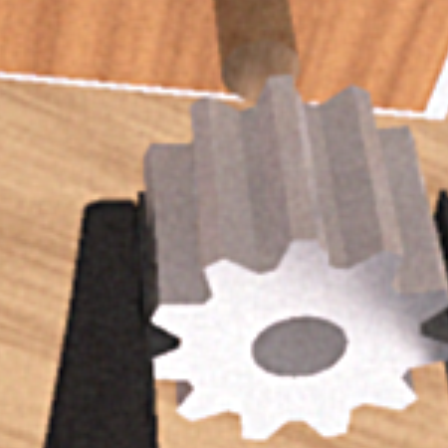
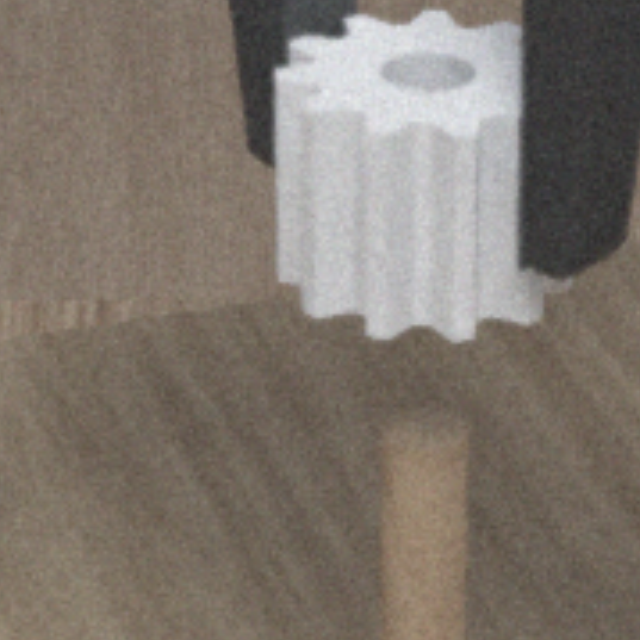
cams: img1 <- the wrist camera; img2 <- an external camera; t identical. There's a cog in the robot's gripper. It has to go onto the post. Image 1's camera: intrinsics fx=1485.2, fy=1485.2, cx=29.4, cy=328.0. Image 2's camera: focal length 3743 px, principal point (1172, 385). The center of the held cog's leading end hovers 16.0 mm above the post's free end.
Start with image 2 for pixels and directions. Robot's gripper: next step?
It's lined up and straight, so slide it straight on.
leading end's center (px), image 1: (276, 184)
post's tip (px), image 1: (260, 71)
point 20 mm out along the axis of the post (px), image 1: (280, 216)
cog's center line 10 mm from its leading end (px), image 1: (287, 265)
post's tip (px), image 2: (424, 429)
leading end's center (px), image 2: (426, 272)
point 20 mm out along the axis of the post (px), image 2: (426, 231)
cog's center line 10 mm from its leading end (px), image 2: (427, 169)
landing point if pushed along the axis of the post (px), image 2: (424, 429)
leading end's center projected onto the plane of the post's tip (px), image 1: (260, 71)
